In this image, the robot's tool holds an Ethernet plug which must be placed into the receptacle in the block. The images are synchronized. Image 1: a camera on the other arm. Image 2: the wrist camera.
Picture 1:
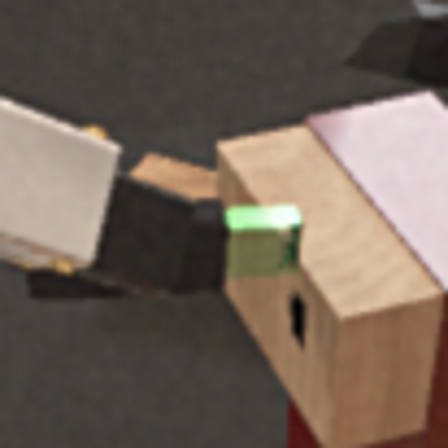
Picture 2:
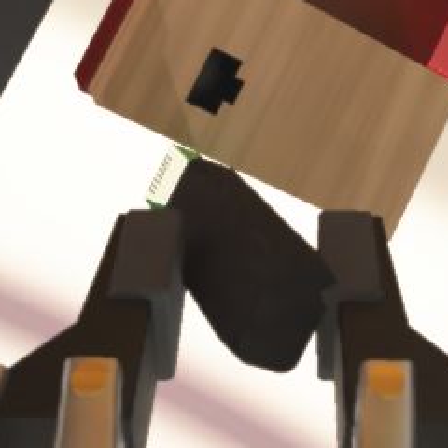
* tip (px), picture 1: (297, 240)
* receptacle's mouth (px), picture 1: (299, 319)
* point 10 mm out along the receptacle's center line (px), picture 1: (254, 330)
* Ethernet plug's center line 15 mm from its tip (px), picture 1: (223, 244)
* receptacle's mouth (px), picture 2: (214, 81)
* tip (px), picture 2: (171, 175)
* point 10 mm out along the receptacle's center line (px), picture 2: (225, 88)
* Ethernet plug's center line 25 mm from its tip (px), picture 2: (215, 228)
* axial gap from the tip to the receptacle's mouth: 1.2 mm
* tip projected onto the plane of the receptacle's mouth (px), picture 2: (170, 173)
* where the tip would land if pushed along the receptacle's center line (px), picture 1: (302, 239)

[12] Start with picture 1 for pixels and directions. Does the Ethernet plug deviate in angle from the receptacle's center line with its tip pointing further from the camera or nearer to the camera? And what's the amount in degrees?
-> 6° nearer

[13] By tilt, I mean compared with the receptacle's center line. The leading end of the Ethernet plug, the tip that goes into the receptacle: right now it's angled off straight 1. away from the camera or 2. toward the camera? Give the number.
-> 2

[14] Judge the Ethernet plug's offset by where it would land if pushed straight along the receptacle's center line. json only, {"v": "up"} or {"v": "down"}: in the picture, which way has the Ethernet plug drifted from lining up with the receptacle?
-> {"v": "up"}

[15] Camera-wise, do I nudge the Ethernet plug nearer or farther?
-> farther

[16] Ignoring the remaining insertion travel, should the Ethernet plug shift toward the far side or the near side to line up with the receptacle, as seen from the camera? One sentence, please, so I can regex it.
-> It should shift toward the far side.

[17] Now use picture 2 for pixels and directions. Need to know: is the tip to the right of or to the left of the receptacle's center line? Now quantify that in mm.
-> 8.7 mm left

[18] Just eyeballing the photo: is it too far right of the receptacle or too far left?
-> It's too far left.

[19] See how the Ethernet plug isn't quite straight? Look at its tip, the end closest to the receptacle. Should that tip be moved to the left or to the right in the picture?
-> Right

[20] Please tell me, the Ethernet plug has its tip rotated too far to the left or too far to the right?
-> Too far to the left.
